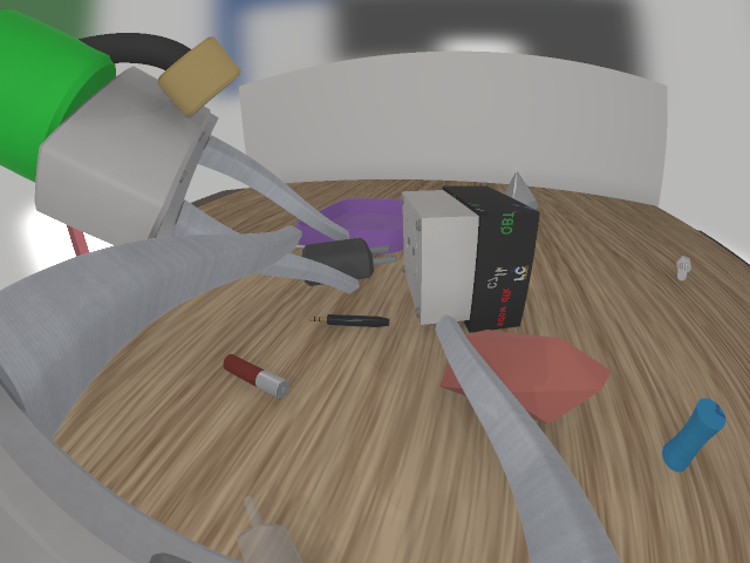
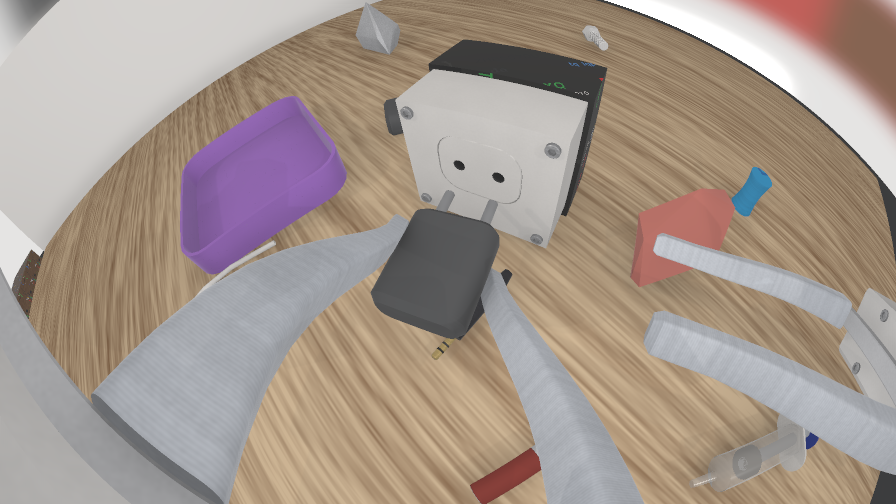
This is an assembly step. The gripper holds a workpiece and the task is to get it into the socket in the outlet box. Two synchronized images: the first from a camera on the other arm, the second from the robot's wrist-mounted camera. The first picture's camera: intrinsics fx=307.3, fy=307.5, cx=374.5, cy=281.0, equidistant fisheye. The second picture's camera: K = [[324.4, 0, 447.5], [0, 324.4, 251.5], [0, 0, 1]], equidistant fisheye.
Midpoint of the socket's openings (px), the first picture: [411, 246]
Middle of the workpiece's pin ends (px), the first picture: [392, 253]
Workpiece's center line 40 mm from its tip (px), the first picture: [330, 261]
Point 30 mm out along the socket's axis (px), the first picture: [365, 249]
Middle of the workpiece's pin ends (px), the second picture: [471, 197]
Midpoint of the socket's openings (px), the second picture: [478, 171]
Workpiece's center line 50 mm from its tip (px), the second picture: [422, 302]
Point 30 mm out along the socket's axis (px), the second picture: [443, 220]
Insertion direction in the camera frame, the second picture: [0.49, -0.76, 0.43]
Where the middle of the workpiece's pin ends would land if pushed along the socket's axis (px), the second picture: [484, 178]
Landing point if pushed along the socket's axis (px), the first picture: [411, 252]
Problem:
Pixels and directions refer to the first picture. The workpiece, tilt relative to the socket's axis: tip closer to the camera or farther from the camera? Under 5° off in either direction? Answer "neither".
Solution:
Farther
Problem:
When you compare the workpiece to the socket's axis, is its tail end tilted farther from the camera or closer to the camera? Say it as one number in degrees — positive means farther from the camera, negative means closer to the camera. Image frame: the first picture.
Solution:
-7
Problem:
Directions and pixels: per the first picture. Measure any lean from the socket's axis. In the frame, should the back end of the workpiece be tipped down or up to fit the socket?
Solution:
up
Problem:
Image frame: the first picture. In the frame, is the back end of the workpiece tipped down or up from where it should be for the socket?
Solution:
down
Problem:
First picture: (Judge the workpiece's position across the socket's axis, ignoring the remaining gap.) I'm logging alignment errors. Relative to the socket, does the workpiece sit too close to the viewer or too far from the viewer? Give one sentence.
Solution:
It sits too close to the viewer.
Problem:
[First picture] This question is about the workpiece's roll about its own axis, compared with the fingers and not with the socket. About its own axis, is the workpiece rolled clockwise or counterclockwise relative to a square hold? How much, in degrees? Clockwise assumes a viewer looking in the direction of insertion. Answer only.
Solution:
Counterclockwise, 29°
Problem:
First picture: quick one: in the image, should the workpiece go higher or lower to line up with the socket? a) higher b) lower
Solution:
a
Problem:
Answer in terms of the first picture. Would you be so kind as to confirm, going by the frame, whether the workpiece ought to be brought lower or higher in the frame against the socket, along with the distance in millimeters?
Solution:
Higher, 3.9 mm
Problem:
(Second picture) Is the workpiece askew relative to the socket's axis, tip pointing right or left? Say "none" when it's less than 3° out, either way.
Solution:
Left
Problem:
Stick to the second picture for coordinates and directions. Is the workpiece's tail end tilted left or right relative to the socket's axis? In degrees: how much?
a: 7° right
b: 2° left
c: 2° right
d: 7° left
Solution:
a
